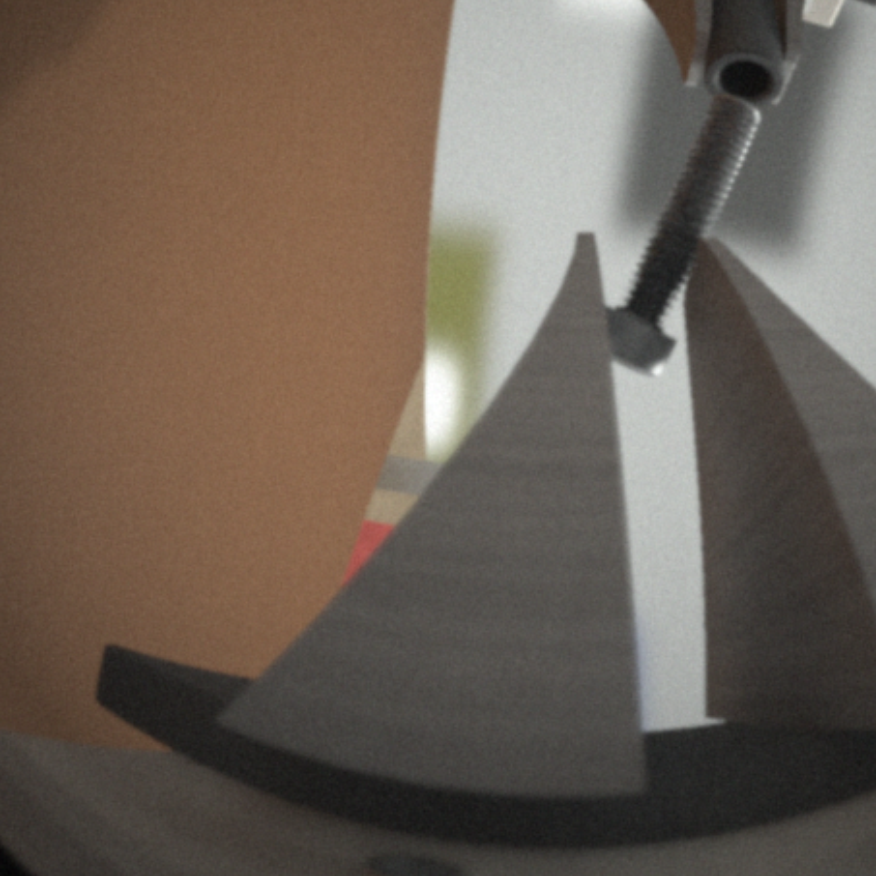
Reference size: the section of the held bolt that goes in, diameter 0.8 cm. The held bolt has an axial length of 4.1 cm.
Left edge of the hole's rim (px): (718,82)
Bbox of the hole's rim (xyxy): [718, 62, 770, 100]
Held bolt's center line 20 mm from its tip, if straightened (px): (735,222)
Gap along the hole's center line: 6 mm
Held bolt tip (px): (736,108)
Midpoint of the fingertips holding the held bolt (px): (641,266)
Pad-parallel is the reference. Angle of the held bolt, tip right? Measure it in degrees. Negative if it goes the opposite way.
24
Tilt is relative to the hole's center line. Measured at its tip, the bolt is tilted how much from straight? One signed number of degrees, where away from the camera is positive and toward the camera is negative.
-16°
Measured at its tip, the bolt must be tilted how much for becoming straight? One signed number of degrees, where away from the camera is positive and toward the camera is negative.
+16°
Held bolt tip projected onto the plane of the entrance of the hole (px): (735,80)
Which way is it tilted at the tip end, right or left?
right
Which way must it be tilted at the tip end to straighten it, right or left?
left
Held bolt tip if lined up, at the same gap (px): (745,110)
